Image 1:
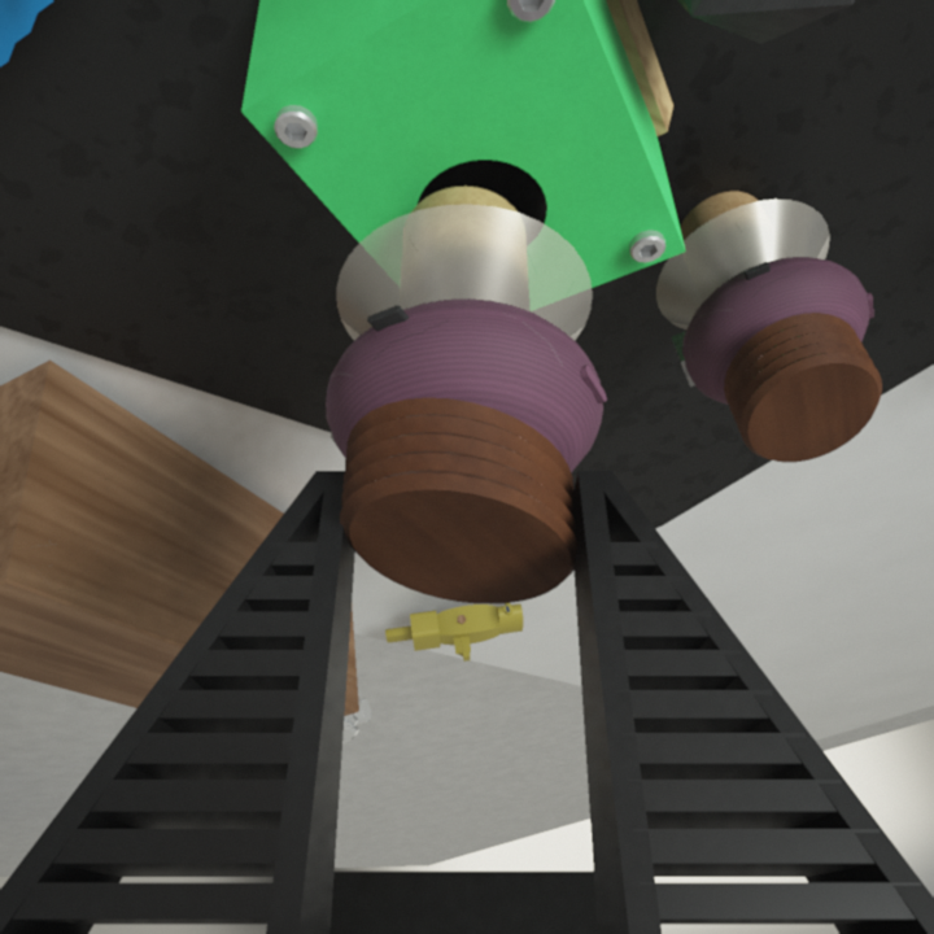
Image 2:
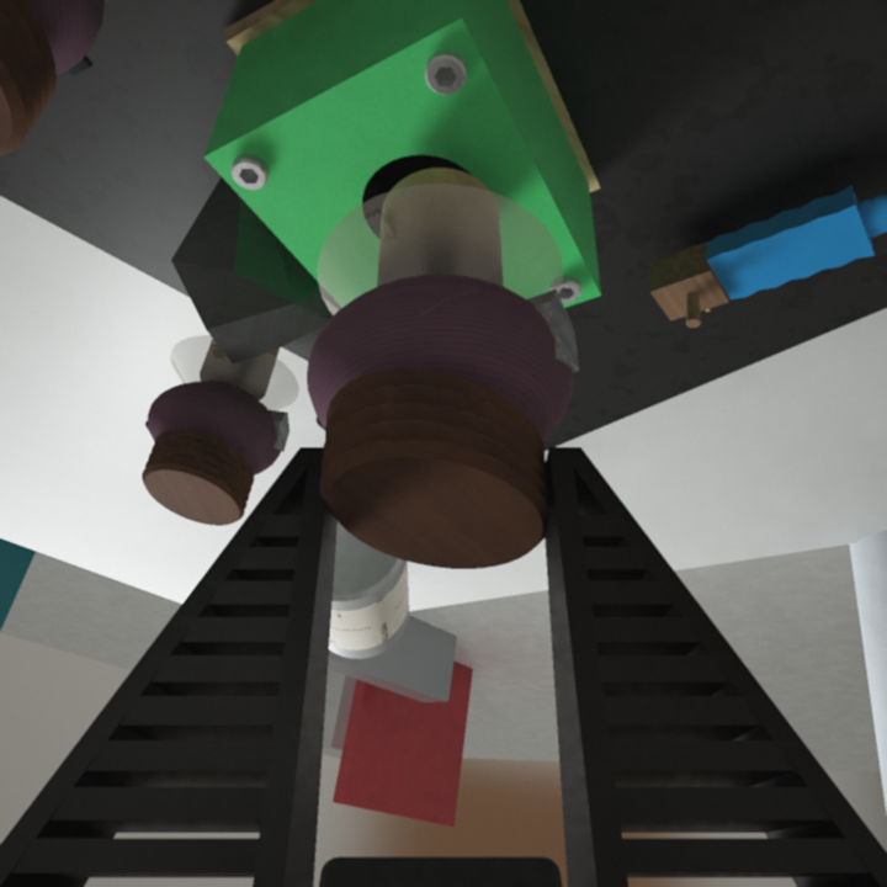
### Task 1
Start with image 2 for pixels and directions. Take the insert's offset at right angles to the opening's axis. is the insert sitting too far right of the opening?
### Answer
yes

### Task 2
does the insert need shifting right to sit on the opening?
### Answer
no

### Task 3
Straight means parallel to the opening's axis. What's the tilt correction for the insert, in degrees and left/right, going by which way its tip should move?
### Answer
2° right

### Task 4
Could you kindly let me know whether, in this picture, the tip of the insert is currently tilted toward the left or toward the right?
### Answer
The tip is tilted toward the left.

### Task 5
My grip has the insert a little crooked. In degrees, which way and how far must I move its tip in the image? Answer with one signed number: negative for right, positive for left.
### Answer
-2°

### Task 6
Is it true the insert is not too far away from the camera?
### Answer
Yes
